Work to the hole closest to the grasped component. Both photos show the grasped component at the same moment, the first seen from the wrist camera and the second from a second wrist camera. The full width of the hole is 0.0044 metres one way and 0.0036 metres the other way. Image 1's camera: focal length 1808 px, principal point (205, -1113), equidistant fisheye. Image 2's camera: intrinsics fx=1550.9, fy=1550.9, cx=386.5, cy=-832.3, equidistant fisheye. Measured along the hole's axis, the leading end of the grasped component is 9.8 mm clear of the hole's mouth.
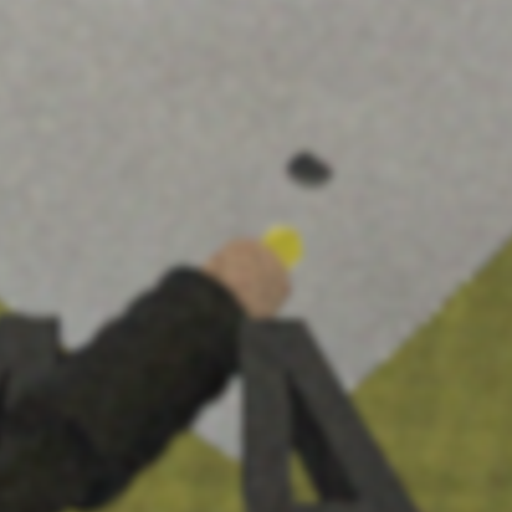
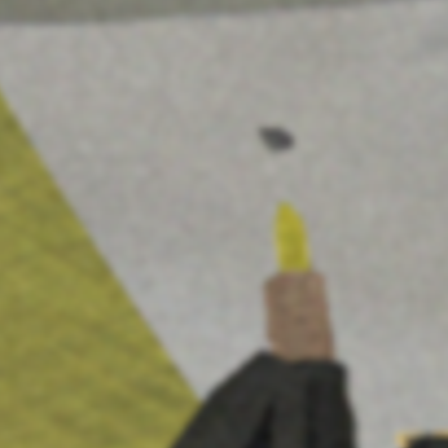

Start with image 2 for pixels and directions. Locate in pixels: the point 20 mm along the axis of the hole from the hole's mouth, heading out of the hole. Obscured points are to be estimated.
(243, 290)

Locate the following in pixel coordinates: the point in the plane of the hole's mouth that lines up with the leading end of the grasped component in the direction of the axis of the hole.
(296, 133)

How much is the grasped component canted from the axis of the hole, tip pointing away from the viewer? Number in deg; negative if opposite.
-10

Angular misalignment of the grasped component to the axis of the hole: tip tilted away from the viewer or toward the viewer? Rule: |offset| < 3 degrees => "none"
Toward

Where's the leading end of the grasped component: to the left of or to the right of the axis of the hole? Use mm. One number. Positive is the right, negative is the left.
2.1

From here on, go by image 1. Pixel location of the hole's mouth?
(310, 169)

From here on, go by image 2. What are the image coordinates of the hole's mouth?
(274, 139)

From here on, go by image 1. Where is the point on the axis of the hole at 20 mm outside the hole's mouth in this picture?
(301, 262)

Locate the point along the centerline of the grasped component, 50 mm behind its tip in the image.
(11, 496)

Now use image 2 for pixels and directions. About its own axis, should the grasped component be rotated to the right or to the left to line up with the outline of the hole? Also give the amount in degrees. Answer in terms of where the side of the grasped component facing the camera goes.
Unclear from this view: probably between 28 degrees left and 5 degrees right. A closer look or another angle would help.

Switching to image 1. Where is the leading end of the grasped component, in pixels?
(294, 235)

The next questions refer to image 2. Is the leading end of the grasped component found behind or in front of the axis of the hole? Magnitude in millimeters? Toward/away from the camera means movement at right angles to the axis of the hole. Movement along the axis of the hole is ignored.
In front, 1.7 mm

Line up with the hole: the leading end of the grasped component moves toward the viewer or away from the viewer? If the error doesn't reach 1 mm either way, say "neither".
Away

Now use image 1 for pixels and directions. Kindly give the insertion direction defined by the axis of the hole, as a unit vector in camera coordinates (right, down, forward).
[0.09, 0.27, 0.96]

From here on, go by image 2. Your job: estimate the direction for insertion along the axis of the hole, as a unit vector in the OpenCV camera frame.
[0.09, -0.27, 0.96]

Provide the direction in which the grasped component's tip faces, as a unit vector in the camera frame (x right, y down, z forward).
[-0.15, -0.47, 0.87]

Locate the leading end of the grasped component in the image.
(282, 205)

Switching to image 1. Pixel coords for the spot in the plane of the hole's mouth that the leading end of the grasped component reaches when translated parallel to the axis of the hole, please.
(299, 191)

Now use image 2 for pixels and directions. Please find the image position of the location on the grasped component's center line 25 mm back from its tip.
(315, 433)

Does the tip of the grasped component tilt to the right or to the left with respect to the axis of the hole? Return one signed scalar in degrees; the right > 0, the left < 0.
-16

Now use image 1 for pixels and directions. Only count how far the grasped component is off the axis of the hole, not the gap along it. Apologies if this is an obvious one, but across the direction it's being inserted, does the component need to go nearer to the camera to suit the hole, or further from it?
nearer

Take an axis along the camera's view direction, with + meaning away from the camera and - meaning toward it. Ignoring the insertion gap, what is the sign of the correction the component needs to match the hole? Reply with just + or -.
-

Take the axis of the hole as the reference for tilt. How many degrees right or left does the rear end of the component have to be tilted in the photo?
19° right.

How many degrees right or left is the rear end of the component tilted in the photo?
19° left.
